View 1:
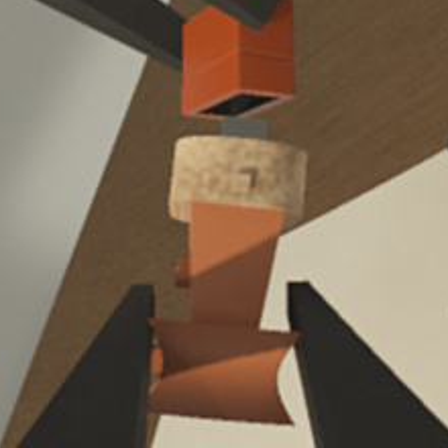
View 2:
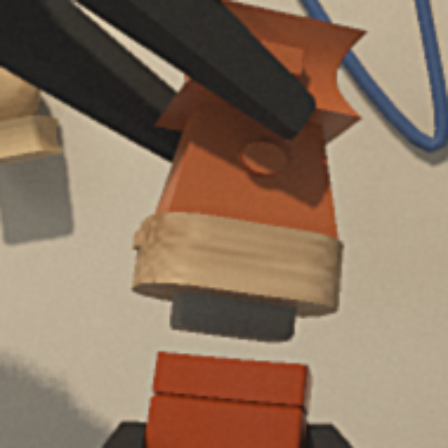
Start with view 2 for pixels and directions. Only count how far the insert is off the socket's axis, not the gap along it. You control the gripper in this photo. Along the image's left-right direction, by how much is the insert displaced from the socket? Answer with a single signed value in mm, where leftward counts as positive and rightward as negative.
+2.0 mm

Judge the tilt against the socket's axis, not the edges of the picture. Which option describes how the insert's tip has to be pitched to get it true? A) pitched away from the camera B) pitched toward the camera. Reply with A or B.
B

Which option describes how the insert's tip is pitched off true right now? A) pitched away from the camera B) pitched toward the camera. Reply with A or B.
A
